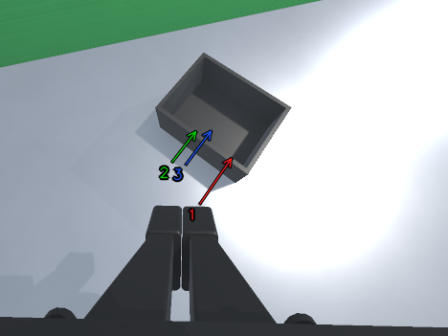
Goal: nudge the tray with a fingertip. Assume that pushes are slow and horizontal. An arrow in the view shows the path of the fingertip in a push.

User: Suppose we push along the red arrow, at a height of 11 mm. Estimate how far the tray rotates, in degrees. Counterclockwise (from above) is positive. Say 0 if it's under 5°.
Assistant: 18
